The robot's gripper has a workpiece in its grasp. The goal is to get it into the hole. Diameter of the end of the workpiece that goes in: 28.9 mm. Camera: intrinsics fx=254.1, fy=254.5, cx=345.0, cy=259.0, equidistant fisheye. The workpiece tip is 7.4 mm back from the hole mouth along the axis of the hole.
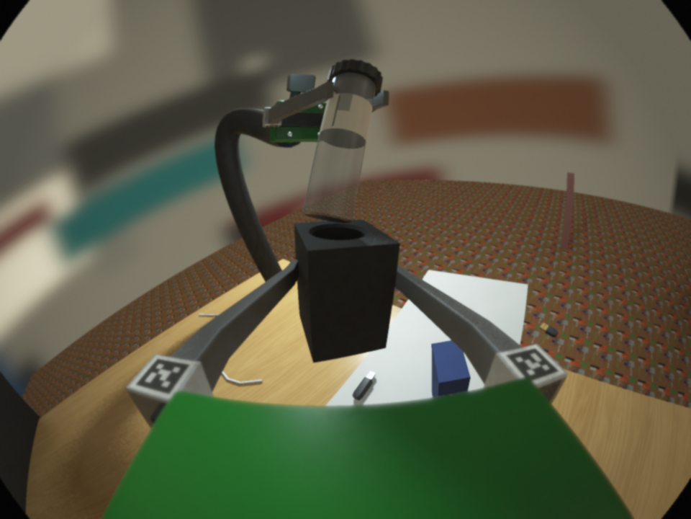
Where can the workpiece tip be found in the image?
(327, 218)
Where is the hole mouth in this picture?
(338, 231)
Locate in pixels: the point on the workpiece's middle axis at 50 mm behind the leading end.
(342, 139)
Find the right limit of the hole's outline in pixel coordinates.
(364, 231)
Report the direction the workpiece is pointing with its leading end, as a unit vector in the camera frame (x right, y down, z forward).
[-0.18, 0.98, 0.04]
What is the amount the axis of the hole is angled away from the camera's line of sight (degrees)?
74°
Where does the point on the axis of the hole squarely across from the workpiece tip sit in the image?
(338, 218)
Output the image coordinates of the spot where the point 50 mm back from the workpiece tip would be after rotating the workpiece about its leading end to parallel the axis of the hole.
(328, 130)
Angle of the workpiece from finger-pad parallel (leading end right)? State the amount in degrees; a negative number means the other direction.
-16
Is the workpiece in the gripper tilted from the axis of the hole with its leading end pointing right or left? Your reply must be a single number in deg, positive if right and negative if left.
-9
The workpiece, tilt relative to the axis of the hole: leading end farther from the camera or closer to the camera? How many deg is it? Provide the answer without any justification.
closer, 20°
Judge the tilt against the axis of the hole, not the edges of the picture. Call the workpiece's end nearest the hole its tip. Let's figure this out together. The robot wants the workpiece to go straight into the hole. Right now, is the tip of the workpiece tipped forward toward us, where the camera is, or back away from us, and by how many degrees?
Forward toward us, 20 degrees.
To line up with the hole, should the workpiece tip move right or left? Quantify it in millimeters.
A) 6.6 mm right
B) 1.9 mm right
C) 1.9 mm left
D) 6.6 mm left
A
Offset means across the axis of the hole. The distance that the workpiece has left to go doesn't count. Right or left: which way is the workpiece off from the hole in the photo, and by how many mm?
Left, 6.6 mm
